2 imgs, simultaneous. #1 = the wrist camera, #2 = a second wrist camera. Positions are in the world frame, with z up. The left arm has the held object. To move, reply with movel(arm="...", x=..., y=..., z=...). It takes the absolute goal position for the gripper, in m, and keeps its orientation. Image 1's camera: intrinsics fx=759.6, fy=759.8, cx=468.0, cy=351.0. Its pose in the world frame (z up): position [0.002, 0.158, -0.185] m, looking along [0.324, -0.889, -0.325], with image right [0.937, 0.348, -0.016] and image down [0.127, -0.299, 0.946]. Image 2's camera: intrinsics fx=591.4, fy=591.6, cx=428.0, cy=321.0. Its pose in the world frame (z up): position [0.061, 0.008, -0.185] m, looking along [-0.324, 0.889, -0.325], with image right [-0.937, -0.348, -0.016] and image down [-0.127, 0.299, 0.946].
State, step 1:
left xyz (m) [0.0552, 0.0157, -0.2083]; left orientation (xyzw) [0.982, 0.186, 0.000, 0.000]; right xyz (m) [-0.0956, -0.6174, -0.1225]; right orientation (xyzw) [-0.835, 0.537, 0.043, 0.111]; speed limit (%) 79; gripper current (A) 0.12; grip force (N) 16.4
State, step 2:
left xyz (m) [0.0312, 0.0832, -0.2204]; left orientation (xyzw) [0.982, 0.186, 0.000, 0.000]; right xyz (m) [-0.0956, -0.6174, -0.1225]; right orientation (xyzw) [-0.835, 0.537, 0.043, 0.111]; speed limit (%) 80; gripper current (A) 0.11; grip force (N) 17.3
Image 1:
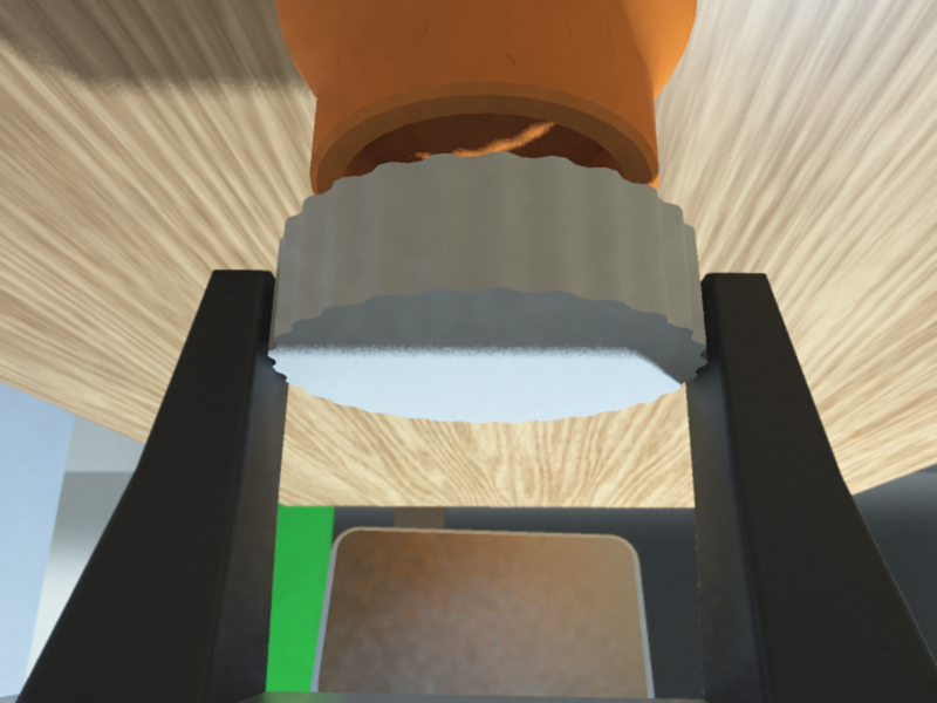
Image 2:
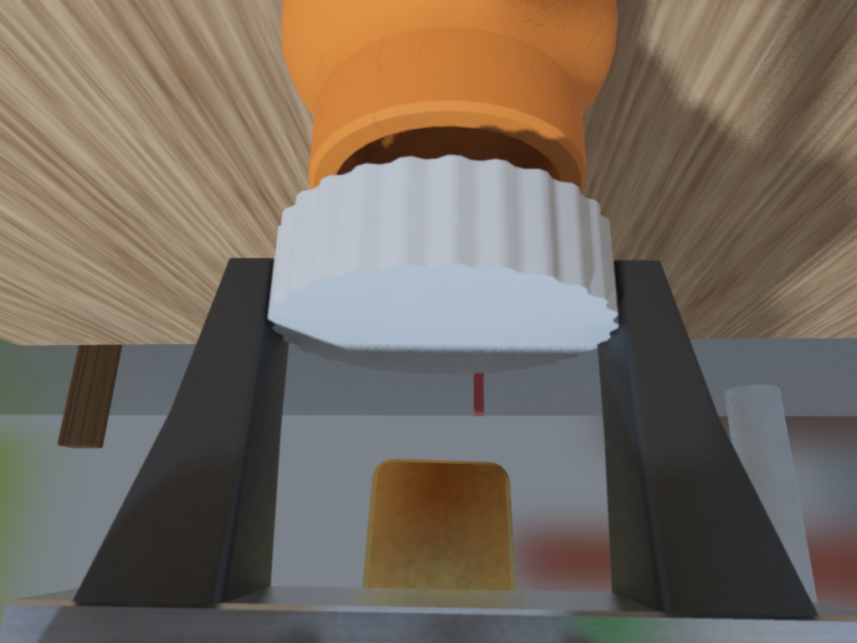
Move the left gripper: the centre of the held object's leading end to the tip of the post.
movel(arm="left", x=0.0308, y=0.0830, z=-0.2294)

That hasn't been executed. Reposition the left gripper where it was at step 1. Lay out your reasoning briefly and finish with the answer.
Now at [0.0312, 0.0832, -0.2204]
Move by [0.0240, -0.0675, 0.0121]
x: 0.0312 + 0.0240 = 0.0552
y: 0.0832 - 0.0675 = 0.0157
z: -0.2204 + 0.0121 = -0.2083
=> movel(arm="left", x=0.0552, y=0.0157, z=-0.2083)
